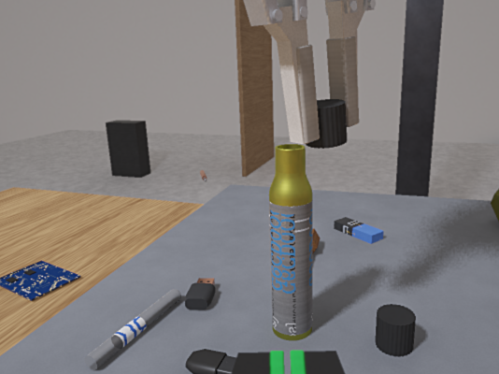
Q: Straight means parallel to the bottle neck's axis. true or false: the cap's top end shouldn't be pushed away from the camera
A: false

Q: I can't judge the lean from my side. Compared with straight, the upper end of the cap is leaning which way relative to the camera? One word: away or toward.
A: toward

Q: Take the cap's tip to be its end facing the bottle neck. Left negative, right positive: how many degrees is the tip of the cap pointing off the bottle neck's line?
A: 5°

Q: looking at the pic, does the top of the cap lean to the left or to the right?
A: left

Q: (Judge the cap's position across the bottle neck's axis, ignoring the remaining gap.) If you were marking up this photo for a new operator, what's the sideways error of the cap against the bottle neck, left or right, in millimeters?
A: Right, 19 mm

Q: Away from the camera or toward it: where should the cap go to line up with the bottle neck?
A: Away from it

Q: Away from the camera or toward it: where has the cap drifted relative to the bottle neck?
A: Toward it
